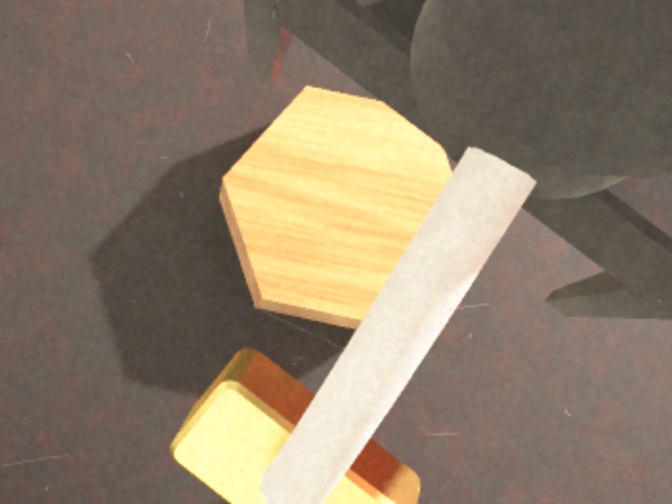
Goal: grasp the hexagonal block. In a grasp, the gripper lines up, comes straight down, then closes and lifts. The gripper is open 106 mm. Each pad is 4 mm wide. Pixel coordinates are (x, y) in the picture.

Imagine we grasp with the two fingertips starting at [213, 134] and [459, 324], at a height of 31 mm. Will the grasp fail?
No
